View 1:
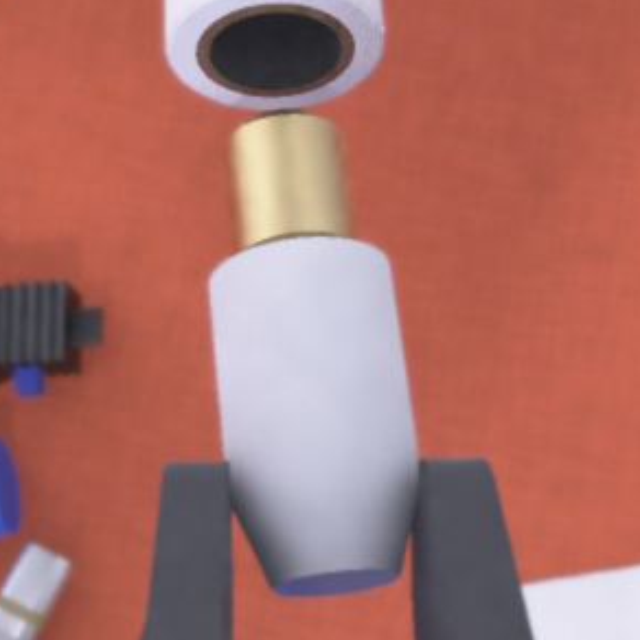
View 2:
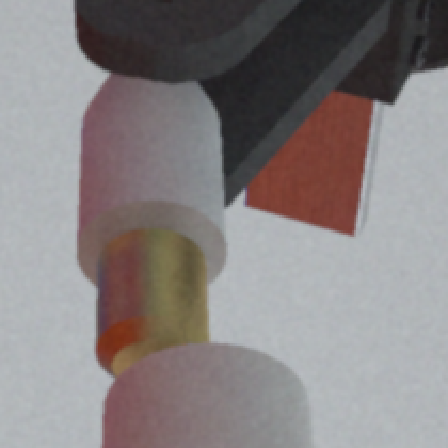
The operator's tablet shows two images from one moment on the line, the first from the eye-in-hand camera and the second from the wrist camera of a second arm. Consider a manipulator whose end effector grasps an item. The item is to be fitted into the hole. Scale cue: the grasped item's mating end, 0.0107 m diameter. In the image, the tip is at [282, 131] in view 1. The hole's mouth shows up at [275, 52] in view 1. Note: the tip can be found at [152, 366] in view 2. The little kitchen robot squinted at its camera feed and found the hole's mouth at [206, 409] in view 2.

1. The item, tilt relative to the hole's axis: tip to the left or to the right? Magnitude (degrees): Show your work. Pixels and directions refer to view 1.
Tip at [282, 131]
30 mm back along its center line: [322, 464]
If it were straight, that would be at [299, 465]
The difference has a component of 23.0 px to the right
At about 12.88 px/mm, that's 23.0 / 12.88 = 1.8 mm
Its rear end leans asin(1.8 / 30) = 3° that way, so its tip points to the left
Final answer: Left, 3°

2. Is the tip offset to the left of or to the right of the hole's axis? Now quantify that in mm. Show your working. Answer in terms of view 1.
Tip at [282, 131], hole at [275, 52]
Gap along the axis ≈ 4.9 mm
Pushed straight in, it lands at [279, 84]
Its miss has a component of 2.5 px to the right
Scale that way ≈ 11.56 px/mm
Offset = 2.5 / 11.56 = 0.2 mm
Final answer: Right, 0.2 mm

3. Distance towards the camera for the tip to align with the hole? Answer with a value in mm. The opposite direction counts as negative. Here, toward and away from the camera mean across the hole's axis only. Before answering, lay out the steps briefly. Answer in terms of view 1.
View 1: tip at [282, 131], hole at [275, 52]
View 2: tip at [152, 366], hole at [206, 409]
Let g be the gap along the axis, d the offset away from view 1's camera, and s the offset to the right in view 1
s ≈ 0.2 mm
In view 1 it looks 6.7 mm out along the axis: 0.82 g + 0.57 d = 6.7
In view 2 it looks -4.8 mm across the axis (right is positive): -1.0 d + 0.08 s = -4.8
Solving: g = 4.8 mm, d = 4.8 mm
Final answer: 4.8
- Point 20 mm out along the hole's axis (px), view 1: [286, 265]
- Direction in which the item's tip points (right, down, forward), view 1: [-0.11, -0.92, 0.38]
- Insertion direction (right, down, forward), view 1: [-0.05, -0.92, 0.39]
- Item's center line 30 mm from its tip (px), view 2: [150, 144]
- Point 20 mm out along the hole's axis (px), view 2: [200, 255]
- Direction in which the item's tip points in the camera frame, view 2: [0.03, 0.80, -0.60]
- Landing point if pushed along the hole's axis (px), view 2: [153, 406]

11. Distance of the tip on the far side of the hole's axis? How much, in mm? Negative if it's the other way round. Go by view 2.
-0.4

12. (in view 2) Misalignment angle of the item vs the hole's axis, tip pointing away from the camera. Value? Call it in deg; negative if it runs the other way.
3

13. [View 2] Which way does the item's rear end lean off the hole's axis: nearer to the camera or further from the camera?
Nearer
